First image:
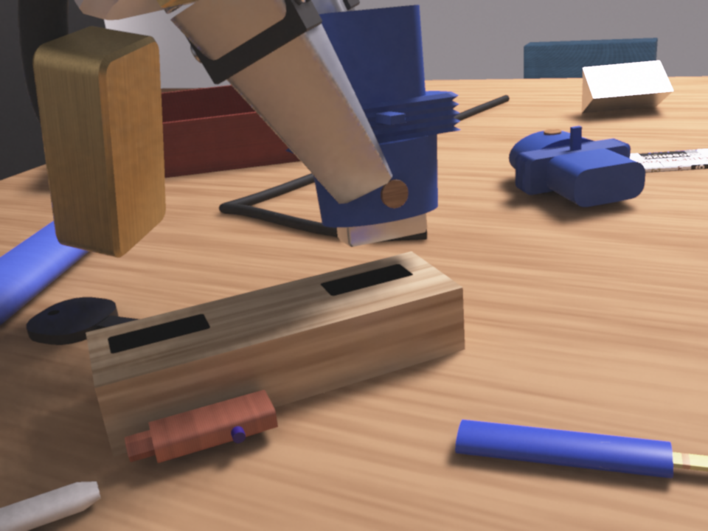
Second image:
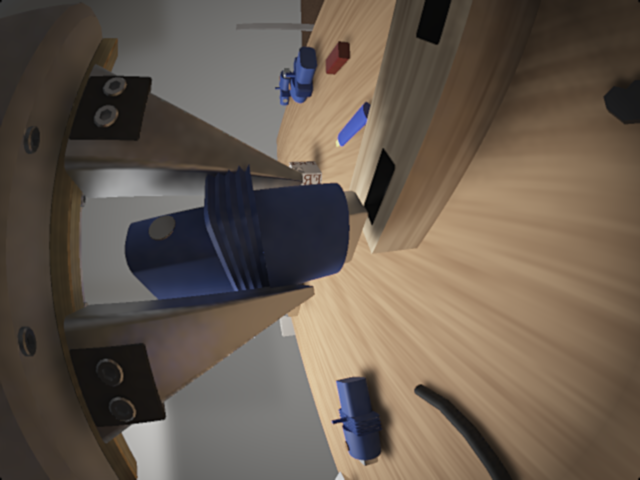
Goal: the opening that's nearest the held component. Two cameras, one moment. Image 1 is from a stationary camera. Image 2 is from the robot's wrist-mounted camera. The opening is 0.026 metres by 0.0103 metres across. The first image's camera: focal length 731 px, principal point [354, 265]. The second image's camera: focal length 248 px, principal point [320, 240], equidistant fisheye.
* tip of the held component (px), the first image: [383, 236]
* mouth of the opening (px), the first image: [366, 279]
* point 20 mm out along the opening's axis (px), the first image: [360, 214]
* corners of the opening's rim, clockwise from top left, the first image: [319, 283], [399, 263], [414, 275], [331, 296]
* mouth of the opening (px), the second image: [377, 188]
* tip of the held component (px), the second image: [353, 229]
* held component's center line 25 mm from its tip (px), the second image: [275, 243]
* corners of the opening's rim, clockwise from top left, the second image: [382, 146], [396, 166], [372, 226], [363, 205]
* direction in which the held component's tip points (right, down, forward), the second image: [0.95, -0.19, 0.25]
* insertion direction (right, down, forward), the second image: [0.97, -0.09, 0.21]
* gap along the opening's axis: 8.7 mm
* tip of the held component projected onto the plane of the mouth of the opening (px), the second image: [377, 227]
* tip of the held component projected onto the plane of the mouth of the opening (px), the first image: [385, 262]
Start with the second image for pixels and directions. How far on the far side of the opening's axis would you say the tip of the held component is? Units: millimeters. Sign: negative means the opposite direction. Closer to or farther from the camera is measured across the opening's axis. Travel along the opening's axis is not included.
+1.5
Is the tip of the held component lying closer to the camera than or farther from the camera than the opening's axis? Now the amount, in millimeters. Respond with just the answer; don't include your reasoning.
1.5 mm farther
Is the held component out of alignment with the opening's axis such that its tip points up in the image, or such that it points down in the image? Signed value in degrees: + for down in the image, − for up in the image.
-5
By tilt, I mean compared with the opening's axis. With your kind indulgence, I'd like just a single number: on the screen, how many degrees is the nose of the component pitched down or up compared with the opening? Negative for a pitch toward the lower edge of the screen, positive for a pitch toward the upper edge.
+5°
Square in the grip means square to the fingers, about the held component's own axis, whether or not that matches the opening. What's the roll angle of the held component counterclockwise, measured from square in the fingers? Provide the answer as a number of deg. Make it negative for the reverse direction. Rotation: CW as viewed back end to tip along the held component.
+32
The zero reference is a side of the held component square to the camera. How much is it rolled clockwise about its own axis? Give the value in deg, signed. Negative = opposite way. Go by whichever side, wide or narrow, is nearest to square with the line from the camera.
-36
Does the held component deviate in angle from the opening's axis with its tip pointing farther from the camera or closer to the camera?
farther
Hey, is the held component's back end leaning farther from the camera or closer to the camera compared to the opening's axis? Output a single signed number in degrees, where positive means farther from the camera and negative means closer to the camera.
-3
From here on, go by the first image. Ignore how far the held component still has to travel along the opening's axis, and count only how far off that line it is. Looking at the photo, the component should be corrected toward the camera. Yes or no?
Yes
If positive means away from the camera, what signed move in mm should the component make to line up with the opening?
-11.2 mm
